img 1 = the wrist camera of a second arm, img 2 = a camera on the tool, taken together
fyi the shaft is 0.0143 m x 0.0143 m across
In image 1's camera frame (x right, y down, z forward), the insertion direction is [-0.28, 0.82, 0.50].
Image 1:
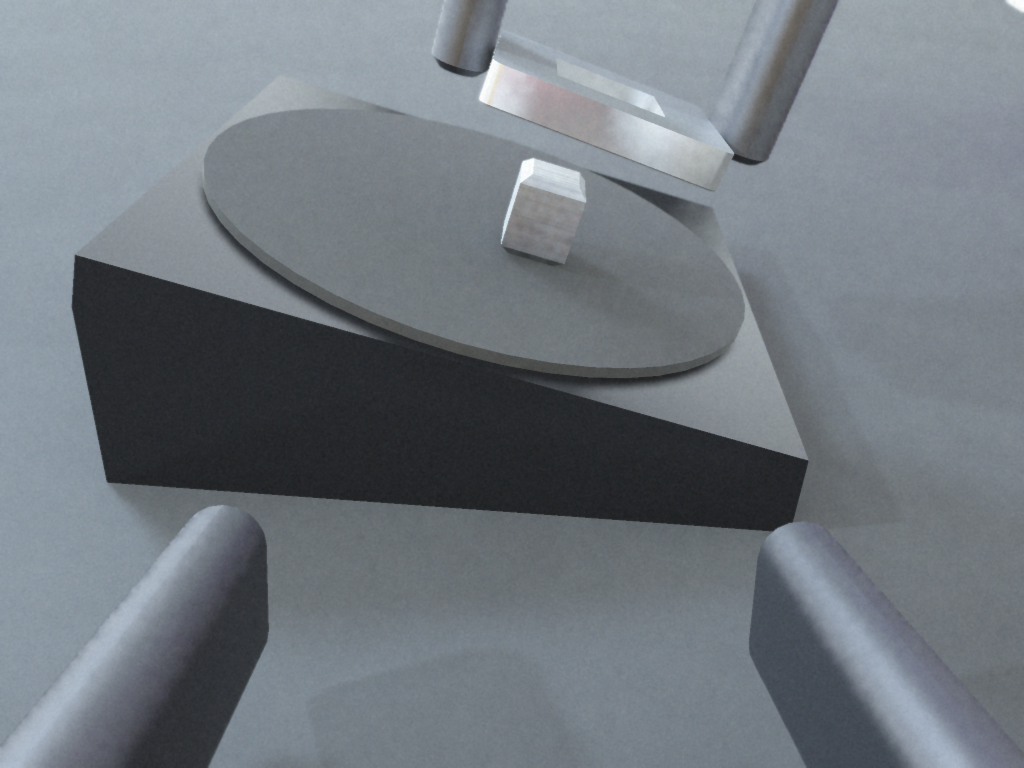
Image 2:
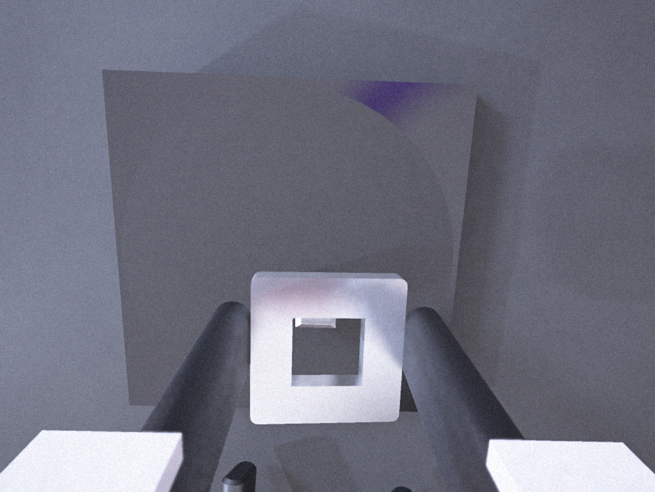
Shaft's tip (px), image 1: (556, 173)
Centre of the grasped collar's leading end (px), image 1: (594, 122)
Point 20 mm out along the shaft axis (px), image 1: (586, 81)
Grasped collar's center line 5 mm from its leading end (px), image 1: (603, 98)
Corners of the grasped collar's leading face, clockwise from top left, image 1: (490, 62), (684, 138), (717, 194), (478, 102)
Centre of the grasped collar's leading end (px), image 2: (326, 342)
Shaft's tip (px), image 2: (315, 310)
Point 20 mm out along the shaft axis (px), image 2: (315, 336)
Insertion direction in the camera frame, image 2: [-0.02, -0.24, 0.97]
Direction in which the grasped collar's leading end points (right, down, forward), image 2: [-0.08, -0.17, 0.98]
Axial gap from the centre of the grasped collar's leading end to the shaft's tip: 13.8 mm
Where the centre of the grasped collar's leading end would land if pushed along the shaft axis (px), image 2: (325, 325)
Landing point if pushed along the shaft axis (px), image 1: (572, 185)

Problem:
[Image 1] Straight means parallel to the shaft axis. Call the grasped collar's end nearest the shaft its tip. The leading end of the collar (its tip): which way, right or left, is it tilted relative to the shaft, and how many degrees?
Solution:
Left, 3°

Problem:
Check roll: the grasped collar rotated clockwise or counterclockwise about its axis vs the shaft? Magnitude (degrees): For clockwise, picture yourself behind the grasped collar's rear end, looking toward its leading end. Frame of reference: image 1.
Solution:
0°

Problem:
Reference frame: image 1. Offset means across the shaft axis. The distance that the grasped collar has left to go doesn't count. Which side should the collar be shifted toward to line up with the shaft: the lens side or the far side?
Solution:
the far side

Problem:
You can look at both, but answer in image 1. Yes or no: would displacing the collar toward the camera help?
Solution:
No

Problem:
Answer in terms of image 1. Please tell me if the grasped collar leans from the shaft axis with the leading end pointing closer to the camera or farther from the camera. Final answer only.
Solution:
Closer

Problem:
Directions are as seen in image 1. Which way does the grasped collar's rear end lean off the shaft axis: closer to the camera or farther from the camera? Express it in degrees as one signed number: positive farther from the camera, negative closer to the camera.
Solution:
4
